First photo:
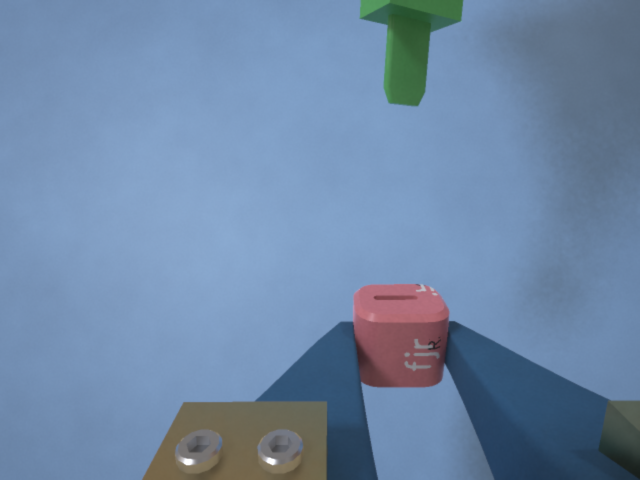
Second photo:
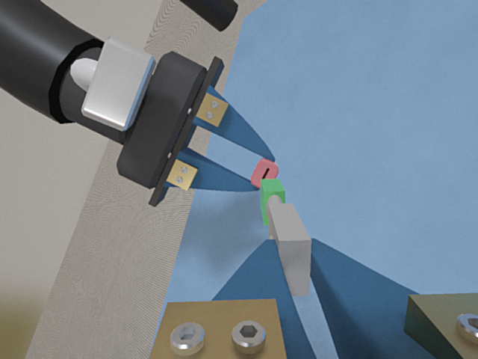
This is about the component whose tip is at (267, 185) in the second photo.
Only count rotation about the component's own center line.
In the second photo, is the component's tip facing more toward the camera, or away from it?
Away
